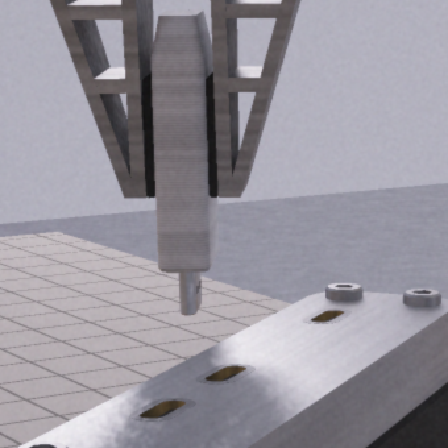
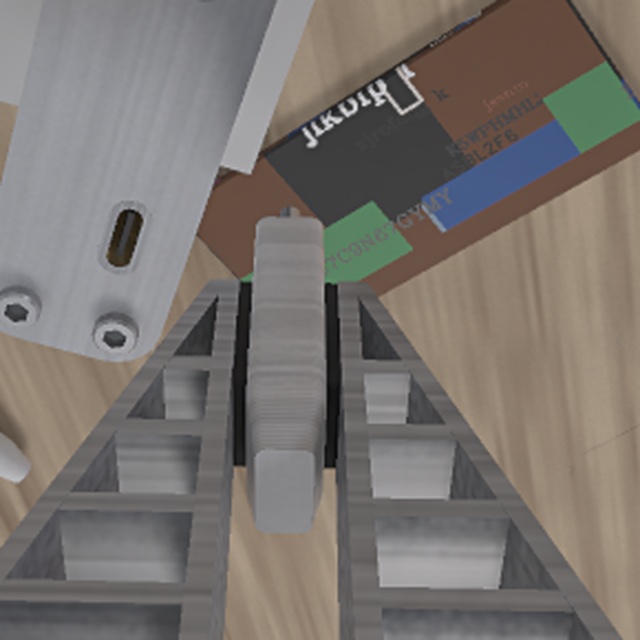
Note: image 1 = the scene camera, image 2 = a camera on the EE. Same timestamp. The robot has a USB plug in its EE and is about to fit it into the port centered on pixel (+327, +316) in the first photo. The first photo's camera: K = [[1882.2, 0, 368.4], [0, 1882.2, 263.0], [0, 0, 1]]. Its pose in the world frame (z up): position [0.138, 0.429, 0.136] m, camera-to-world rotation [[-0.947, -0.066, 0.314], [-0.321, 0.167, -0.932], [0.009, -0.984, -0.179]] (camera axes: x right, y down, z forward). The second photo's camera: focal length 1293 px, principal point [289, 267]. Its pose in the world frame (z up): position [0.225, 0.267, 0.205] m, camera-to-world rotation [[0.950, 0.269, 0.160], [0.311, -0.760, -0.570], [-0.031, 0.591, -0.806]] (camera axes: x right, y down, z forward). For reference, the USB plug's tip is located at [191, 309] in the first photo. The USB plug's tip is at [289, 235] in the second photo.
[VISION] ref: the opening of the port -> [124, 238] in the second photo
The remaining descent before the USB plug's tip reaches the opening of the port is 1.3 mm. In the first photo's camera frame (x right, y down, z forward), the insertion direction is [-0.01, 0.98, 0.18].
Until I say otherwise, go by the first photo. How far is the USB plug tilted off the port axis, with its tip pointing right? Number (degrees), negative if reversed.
1
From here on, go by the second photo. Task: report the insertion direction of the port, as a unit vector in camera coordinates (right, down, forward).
[0.03, -0.59, 0.81]
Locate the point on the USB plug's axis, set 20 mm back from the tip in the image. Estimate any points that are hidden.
[287, 337]
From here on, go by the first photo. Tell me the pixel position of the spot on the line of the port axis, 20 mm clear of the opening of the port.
[328, 181]
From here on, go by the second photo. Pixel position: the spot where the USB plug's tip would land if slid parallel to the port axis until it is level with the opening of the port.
[290, 229]
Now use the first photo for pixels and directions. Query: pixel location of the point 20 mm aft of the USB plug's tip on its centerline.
[186, 173]
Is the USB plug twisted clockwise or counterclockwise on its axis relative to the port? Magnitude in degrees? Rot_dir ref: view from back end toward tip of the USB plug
17° counterclockwise
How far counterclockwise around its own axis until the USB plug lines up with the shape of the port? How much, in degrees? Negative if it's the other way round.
-17
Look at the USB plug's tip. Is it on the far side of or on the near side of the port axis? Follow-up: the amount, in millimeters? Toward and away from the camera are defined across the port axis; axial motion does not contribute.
0.4 mm to the near side
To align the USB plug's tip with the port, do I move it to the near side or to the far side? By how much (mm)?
0.4 mm to the far side
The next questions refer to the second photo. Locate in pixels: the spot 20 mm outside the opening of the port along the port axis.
[99, 344]
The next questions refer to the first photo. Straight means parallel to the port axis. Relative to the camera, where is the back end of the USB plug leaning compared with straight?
Toward the camera
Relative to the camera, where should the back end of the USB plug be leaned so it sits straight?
Away from the camera
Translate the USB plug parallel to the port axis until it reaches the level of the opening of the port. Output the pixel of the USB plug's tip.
[191, 317]
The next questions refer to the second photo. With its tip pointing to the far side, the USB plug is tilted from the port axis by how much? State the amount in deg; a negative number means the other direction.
2
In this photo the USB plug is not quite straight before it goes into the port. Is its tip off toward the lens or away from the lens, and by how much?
Away from the lens, 2°
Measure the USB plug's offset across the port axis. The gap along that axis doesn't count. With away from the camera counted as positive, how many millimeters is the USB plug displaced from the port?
-4.8 mm
